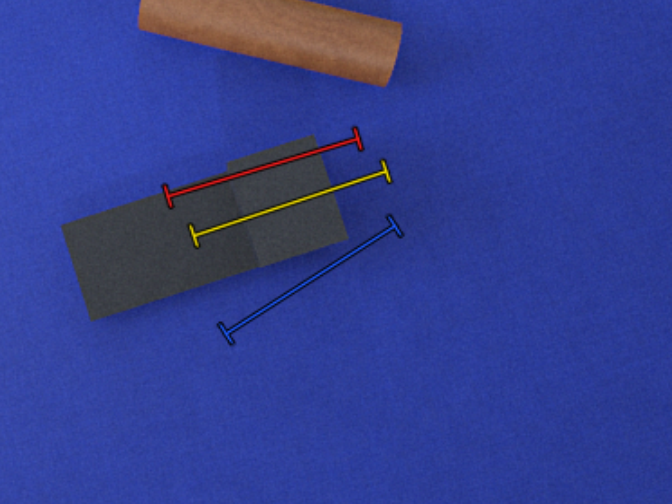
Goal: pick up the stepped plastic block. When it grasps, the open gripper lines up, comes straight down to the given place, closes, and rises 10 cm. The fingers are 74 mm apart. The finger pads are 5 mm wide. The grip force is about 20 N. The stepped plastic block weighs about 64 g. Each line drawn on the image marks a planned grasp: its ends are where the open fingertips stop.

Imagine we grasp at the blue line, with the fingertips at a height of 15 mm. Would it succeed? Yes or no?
No
